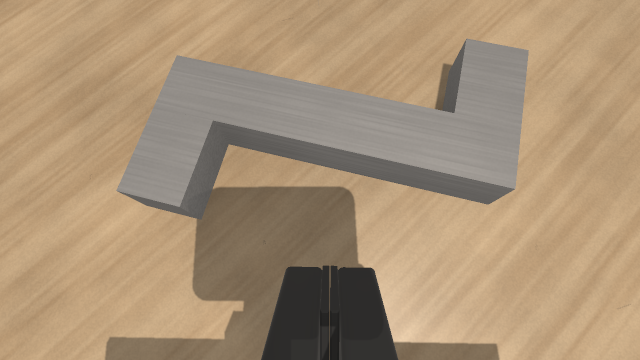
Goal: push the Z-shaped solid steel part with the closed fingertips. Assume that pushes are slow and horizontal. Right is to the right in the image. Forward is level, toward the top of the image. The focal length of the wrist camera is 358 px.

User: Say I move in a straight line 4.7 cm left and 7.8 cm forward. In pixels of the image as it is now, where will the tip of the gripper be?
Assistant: [210, 87]

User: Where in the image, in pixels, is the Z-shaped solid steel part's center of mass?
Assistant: [332, 130]

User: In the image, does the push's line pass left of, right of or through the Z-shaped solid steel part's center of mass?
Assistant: Left of it

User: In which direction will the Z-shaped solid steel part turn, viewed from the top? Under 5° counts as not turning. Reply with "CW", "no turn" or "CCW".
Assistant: CW

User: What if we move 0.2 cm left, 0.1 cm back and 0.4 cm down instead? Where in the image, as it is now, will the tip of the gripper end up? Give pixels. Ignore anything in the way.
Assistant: [323, 296]

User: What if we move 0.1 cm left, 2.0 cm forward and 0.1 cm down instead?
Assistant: [326, 234]
